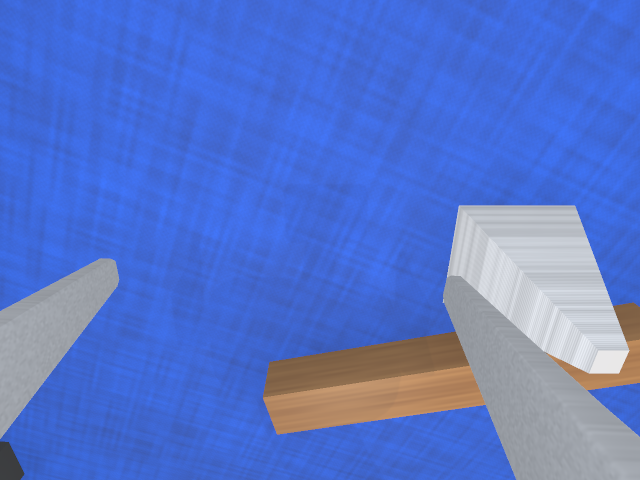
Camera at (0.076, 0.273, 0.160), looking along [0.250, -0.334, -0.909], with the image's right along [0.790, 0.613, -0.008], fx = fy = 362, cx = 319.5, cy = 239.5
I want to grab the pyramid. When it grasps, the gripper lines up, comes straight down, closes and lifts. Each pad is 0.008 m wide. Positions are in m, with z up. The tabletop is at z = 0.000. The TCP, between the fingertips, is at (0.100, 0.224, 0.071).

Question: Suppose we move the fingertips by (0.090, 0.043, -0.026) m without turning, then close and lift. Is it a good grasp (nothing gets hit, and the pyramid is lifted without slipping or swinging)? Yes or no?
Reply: Yes

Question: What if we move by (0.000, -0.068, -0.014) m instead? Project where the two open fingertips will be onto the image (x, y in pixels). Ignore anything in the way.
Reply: (61, 374) and (305, 385)

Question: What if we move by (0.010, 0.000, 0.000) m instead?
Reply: (149, 289) and (468, 304)

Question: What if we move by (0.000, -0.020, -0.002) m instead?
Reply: (92, 312) and (395, 327)

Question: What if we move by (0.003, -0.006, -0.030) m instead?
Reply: (161, 245) and (415, 258)

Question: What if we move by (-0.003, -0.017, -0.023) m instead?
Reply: (123, 265) and (385, 278)
